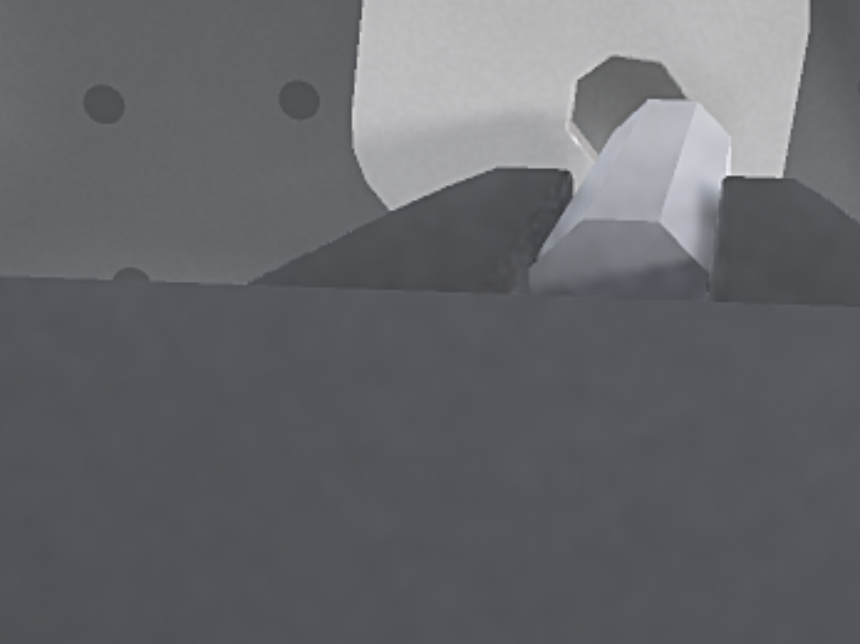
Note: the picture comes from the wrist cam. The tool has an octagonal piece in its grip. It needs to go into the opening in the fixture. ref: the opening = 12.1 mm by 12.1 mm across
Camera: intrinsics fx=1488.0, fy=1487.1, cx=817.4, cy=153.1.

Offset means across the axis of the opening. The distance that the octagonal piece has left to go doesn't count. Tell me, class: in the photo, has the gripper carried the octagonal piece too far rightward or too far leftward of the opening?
It has carried it too far rightward.
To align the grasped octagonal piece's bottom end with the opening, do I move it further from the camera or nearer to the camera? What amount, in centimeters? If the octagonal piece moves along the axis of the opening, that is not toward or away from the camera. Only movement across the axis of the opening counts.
0.0 cm
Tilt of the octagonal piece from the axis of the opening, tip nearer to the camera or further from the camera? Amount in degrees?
Further, 5.5 deg
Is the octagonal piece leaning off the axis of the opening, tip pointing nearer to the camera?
No
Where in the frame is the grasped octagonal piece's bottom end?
(671, 157)
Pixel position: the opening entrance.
(627, 115)
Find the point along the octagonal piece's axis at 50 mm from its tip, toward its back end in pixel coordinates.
(623, 295)
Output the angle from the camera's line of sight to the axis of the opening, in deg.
15.7 deg
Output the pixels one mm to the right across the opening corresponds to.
9.5
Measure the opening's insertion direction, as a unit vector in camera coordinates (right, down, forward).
[-0.03, -0.28, 0.96]
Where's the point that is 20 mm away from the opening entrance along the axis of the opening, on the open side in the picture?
(607, 169)
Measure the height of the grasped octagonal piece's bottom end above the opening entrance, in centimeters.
0.9 cm
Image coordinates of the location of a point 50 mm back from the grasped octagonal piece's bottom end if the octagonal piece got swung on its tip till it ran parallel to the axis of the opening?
(621, 364)
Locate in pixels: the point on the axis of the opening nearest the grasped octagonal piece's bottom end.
(619, 138)
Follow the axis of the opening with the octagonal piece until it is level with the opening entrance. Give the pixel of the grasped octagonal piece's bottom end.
(677, 133)
